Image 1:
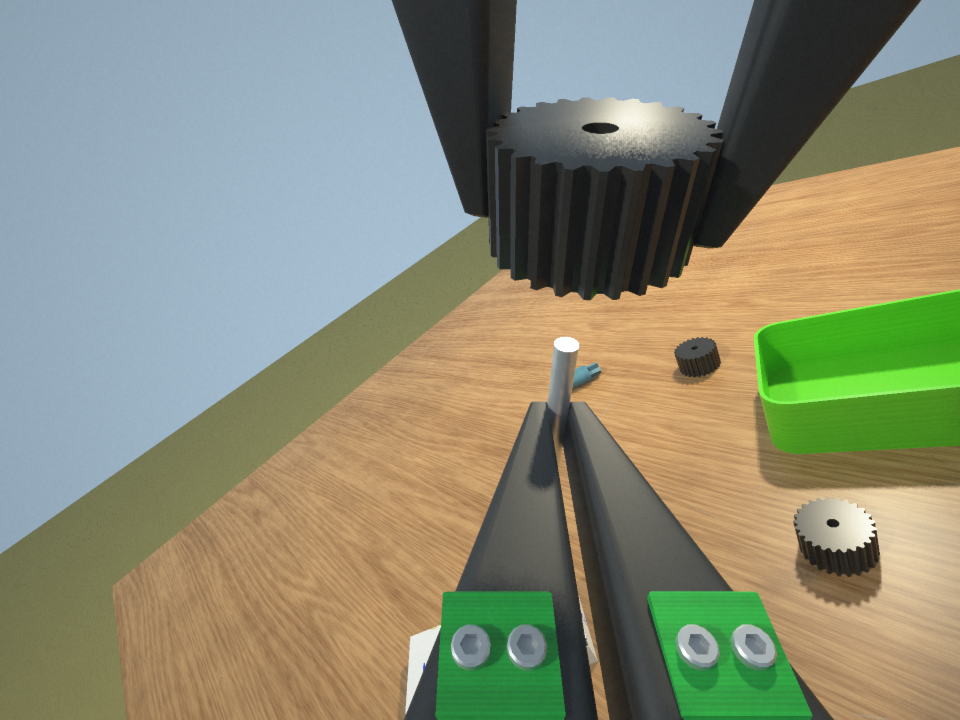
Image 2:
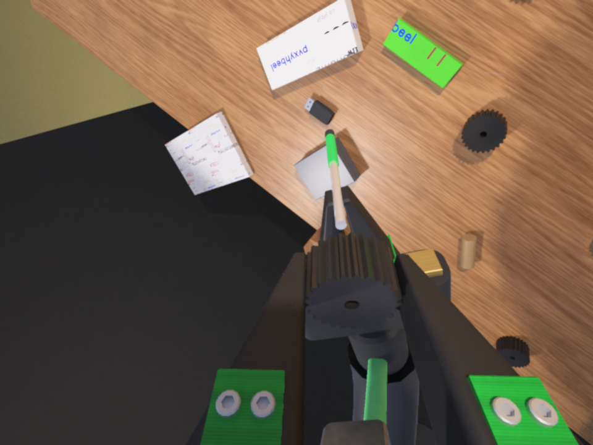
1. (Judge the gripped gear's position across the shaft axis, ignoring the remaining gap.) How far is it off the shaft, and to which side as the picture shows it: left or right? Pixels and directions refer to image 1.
1.0 mm to the right
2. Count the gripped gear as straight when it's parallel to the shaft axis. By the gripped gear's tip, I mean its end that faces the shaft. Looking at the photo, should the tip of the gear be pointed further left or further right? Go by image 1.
It should be pointed further left.
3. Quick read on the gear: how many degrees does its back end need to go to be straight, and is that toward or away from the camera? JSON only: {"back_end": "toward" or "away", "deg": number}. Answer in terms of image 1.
{"back_end": "away", "deg": 3}
